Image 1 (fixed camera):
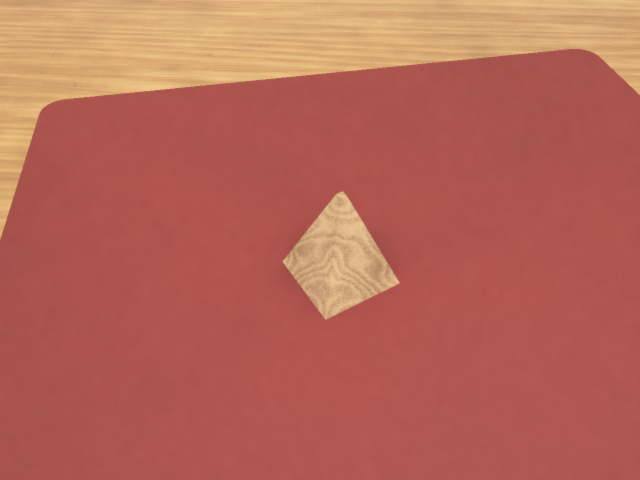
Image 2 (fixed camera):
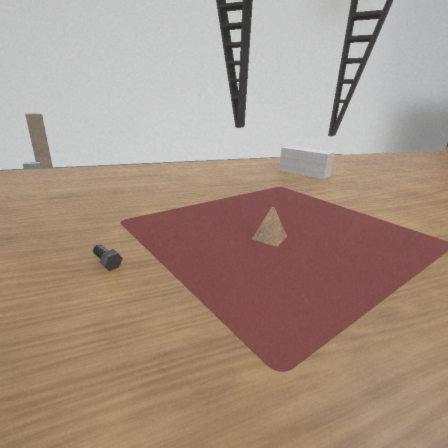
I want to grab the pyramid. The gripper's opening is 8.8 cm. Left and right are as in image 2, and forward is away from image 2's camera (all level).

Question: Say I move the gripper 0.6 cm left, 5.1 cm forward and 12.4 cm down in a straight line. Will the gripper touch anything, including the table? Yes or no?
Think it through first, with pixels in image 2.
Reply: Path of the gripper's tip: (282, 131) to (259, 226)
Height above the table: 11.2 cm to -1.2 cm
After 12.3 cm, a finger hits the table at (225, 213).
Answer: Yes
